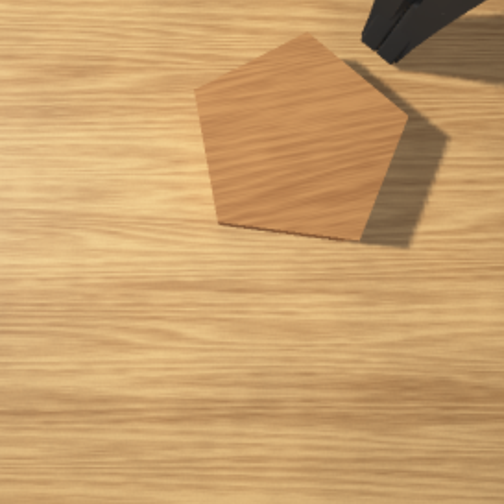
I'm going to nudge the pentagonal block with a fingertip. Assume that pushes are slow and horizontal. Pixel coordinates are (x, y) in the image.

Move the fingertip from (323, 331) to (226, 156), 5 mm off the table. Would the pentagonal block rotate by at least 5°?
Yes.
